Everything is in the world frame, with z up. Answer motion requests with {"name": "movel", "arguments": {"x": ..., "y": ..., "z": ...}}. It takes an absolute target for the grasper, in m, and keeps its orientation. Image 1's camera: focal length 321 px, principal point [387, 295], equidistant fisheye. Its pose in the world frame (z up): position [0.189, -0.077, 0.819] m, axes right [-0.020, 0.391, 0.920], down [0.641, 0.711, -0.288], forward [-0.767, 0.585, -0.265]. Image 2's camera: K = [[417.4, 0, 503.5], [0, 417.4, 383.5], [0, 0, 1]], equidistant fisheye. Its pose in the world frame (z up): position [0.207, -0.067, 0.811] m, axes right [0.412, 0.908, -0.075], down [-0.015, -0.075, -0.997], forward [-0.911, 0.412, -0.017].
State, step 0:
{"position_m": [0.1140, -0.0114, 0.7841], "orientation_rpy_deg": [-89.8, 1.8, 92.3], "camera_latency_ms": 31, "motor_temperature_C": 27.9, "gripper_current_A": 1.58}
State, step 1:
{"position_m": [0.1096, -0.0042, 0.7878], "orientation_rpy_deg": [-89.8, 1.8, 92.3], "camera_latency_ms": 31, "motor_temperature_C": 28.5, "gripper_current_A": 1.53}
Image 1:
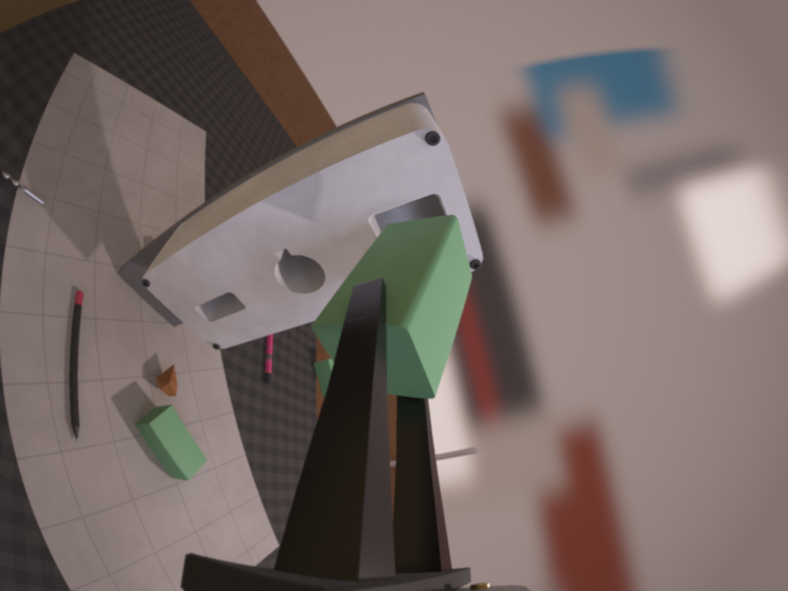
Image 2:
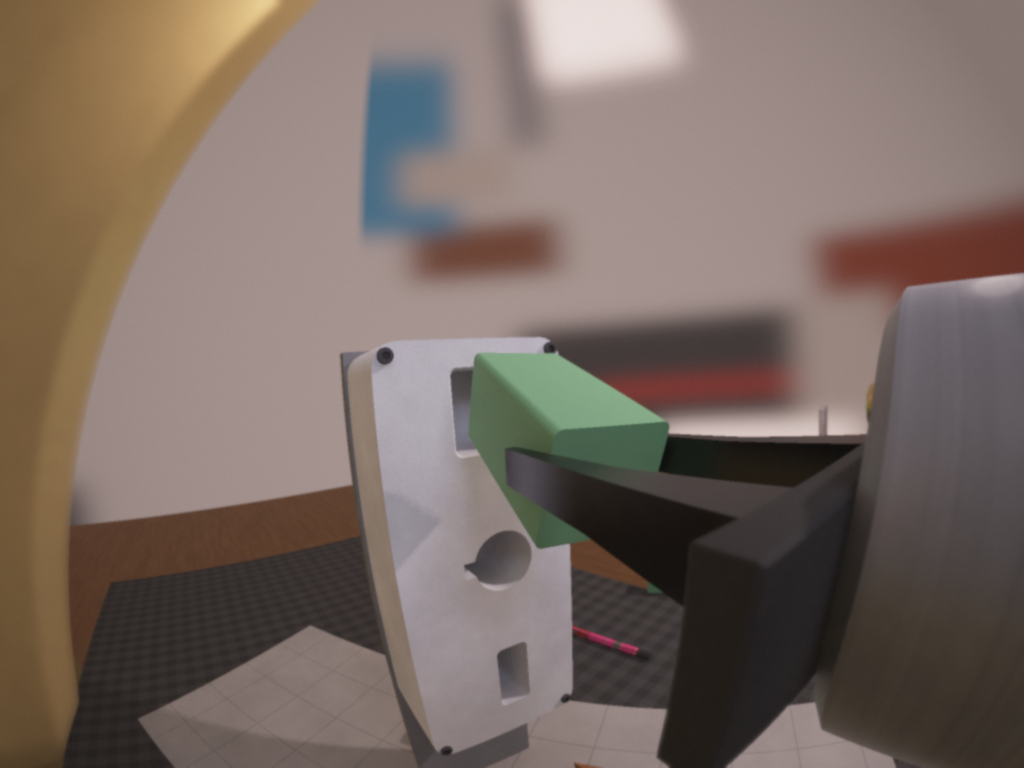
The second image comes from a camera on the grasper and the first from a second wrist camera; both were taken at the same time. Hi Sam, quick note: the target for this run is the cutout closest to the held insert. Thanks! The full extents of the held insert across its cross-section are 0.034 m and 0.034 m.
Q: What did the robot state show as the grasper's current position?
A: [0.1096, -0.0042, 0.7878]
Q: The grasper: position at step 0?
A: [0.1140, -0.0114, 0.7841]
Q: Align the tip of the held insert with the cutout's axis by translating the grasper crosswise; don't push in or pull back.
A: {"name": "movel", "arguments": {"x": 0.1096, "y": -0.0044, "z": 0.7823}}
